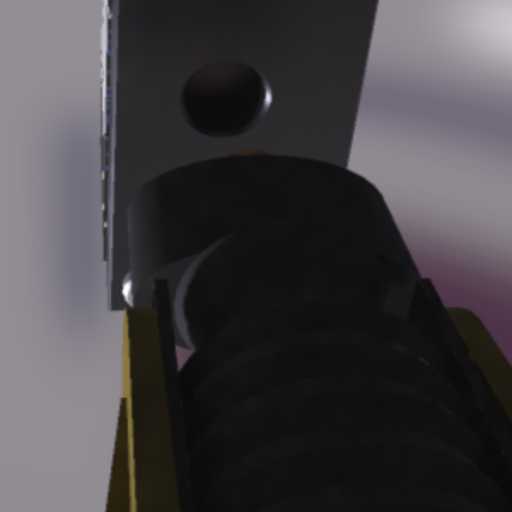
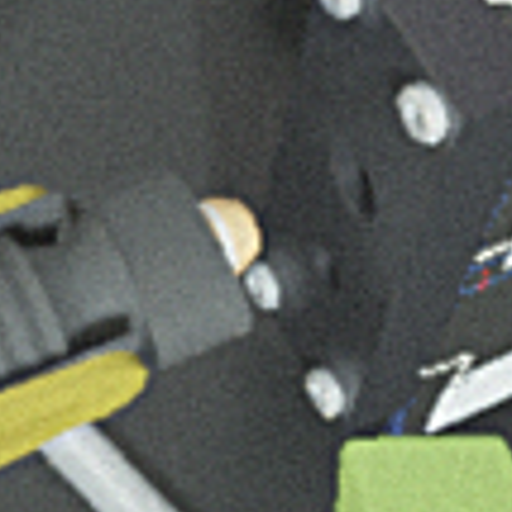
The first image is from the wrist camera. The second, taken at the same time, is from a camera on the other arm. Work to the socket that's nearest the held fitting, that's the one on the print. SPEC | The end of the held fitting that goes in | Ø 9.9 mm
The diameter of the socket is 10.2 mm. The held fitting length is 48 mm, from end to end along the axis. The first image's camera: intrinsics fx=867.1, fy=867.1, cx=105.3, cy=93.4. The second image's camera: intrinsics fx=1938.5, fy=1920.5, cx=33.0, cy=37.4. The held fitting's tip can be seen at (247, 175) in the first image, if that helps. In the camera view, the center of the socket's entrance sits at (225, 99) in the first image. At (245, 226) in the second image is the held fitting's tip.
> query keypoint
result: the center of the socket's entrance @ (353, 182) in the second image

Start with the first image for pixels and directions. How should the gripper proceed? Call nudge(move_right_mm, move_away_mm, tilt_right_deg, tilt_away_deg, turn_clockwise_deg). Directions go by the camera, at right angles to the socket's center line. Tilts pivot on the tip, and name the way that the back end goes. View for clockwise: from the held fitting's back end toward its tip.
nudge(0.0, 0.0, 1, 0, 0)
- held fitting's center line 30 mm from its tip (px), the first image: (306, 403)
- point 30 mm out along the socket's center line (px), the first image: (270, 261)
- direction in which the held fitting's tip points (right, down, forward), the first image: [-0.01, -0.50, 0.86]
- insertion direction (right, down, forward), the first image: [-0.02, -0.50, 0.87]
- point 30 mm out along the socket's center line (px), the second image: (149, 266)
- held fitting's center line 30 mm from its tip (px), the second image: (35, 314)
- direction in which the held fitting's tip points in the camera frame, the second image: [0.90, -0.34, 0.27]
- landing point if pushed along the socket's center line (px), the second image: (353, 182)
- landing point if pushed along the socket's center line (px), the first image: (225, 99)
